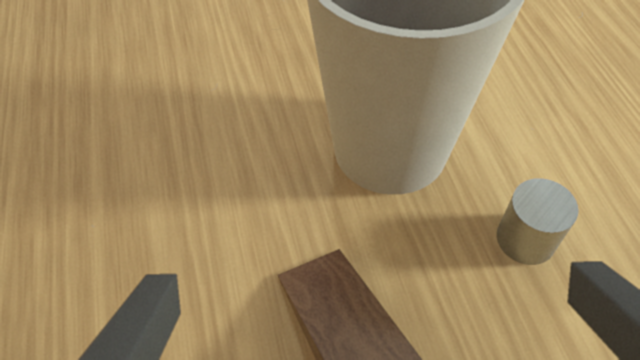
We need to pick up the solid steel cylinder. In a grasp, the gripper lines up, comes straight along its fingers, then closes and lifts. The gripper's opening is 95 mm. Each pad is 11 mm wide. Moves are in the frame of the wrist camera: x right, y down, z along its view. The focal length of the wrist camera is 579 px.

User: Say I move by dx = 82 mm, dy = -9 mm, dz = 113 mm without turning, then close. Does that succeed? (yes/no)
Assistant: yes

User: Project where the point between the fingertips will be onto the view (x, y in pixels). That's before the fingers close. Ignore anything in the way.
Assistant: (537, 219)

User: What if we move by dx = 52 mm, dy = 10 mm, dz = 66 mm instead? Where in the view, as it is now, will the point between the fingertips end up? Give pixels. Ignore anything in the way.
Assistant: (501, 280)

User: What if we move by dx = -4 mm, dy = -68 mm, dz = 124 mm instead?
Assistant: (339, 89)

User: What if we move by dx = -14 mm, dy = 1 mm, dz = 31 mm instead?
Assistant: (316, 273)

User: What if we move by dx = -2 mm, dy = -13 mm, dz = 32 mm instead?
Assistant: (356, 226)

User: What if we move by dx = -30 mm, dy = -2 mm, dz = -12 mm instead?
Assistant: (246, 290)

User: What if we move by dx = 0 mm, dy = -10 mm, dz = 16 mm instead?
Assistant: (368, 240)

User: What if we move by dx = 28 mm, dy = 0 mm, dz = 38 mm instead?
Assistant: (452, 265)

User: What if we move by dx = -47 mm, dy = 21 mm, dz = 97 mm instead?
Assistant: (236, 295)
